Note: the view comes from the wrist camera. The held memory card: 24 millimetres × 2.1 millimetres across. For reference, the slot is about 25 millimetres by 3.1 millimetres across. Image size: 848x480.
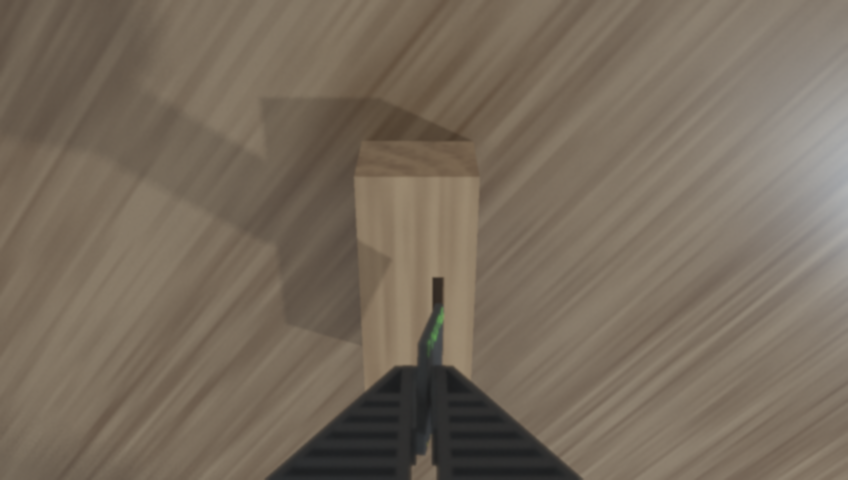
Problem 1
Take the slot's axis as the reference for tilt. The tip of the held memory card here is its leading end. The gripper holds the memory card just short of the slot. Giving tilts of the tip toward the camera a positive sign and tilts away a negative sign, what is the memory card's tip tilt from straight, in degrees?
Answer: -19°
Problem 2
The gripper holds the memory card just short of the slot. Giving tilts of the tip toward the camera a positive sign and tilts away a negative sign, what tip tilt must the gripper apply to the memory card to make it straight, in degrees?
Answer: +19°
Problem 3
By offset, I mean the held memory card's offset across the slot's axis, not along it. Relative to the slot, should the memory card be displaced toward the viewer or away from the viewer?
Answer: Away from the viewer
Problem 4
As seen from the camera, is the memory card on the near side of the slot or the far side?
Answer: near
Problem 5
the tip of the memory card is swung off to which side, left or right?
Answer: right
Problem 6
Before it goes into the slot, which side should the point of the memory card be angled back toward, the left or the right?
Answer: It should be angled back toward the left.
